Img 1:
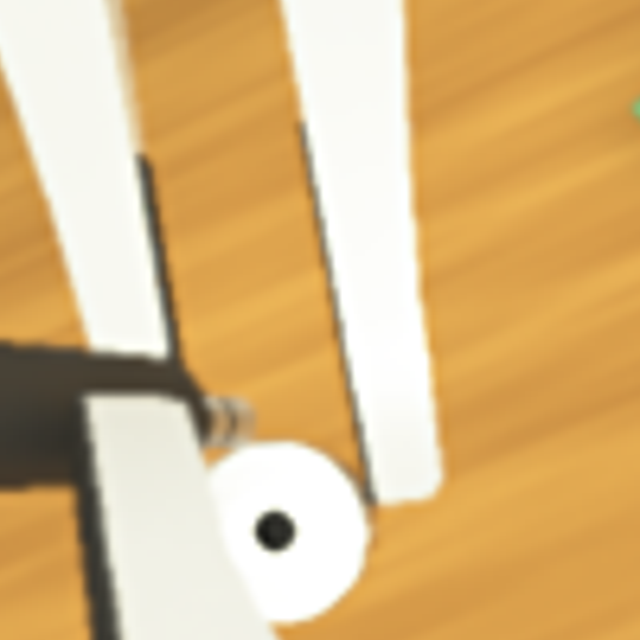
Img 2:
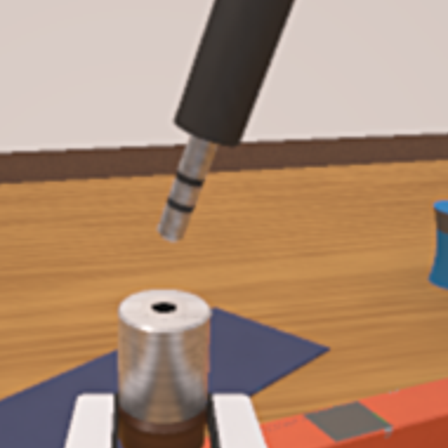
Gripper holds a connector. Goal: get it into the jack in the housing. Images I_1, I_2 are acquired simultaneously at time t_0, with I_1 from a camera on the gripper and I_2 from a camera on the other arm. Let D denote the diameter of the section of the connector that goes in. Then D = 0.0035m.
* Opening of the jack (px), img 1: (275, 531)
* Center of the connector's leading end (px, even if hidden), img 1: (236, 422)
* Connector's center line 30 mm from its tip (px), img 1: (27, 416)
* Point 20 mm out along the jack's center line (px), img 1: (251, 540)
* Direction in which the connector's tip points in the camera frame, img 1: [0.54, 0.15, 0.83]
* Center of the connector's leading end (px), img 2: (168, 237)
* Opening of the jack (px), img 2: (164, 308)
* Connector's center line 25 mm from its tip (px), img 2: (240, 39)
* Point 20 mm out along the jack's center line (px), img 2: (165, 171)
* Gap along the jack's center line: 13.7 mm
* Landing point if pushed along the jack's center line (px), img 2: (167, 333)
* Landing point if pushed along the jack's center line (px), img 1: (253, 426)
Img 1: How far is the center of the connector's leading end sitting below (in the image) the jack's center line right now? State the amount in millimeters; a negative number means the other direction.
-7.7
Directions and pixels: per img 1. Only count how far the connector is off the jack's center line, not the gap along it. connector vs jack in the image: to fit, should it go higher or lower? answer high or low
low
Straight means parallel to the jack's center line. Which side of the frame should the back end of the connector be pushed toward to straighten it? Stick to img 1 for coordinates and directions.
Right
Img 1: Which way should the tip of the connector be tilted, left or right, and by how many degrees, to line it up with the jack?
Left, 18 degrees
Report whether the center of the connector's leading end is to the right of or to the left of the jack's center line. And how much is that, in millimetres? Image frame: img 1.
Left, 1.3 mm
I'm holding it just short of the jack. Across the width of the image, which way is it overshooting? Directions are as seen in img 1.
To the left.
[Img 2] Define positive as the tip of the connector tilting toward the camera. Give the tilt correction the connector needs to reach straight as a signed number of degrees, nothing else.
2
